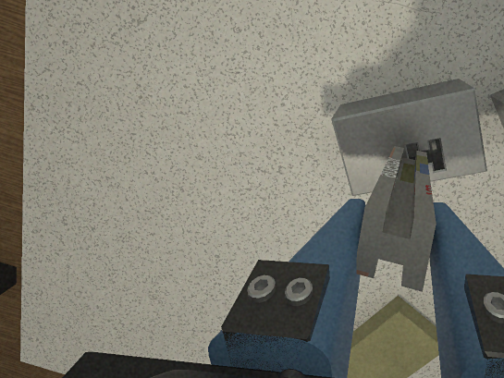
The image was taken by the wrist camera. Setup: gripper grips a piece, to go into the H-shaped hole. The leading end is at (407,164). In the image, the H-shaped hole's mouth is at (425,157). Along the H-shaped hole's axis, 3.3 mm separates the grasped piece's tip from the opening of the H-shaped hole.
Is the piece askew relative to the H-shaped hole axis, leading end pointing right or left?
right

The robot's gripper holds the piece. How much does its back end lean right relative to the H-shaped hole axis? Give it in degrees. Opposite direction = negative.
-3

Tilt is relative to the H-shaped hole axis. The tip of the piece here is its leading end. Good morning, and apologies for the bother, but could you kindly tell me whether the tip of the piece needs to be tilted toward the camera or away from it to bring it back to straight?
Toward

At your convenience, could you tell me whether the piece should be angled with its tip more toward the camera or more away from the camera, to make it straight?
Toward

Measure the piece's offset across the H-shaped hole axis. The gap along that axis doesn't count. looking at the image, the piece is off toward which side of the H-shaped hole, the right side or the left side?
the left side

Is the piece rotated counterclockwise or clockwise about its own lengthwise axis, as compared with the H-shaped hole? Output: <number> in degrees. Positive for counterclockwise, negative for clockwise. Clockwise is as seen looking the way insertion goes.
-22

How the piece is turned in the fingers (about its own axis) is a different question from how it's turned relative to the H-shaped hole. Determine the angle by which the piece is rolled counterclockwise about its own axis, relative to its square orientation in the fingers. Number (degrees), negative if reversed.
-9
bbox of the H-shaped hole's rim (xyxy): [407, 140, 444, 174]
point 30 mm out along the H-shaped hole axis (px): (432,178)
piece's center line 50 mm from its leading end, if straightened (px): (414,207)
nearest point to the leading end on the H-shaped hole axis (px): (426,159)
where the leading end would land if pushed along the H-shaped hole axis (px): (407,162)
